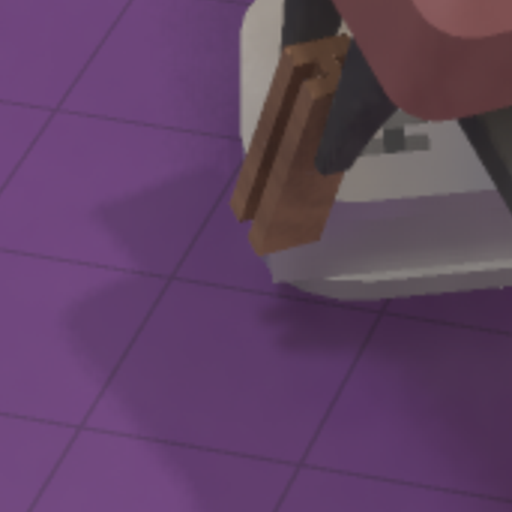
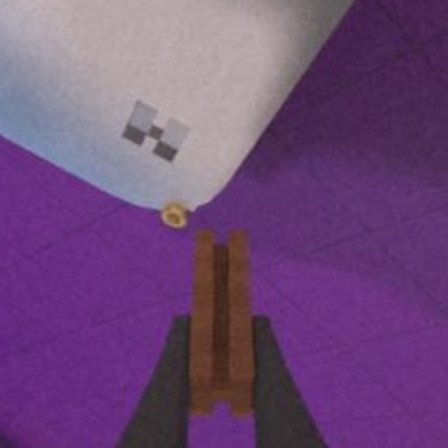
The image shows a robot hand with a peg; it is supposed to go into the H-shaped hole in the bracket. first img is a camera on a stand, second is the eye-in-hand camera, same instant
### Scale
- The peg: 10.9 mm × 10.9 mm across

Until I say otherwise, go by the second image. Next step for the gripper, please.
Swing the peg's tail end 12.9° left and 16.6° farther from the camera, pivoting on its leading end. Twist it 25.0° clockwise, as seen from its tail end. Shift the peg 22.5 mm left and 21.3 mm closer to the camera. Then push it straight in.
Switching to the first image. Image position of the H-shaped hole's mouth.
[393, 131]
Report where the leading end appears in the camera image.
[273, 223]
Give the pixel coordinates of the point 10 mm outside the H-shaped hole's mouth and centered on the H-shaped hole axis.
[389, 83]
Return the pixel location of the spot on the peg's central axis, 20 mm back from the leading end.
[302, 144]
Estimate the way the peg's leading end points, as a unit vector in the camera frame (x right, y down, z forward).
[-0.36, 0.69, 0.63]
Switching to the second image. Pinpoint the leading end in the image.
[221, 248]
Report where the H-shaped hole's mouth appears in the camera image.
[155, 132]
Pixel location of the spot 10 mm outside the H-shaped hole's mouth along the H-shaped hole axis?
[135, 166]
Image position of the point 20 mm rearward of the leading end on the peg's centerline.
[221, 315]
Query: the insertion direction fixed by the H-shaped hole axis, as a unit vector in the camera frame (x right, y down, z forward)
[0.37, -0.71, 0.60]
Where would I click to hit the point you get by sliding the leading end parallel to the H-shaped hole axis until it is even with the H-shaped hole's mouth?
[224, 239]
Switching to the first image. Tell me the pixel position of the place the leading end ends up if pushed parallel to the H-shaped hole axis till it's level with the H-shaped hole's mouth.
[275, 236]
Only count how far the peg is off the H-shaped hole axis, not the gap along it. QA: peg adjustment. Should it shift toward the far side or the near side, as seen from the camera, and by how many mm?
Far side, 23.3 mm
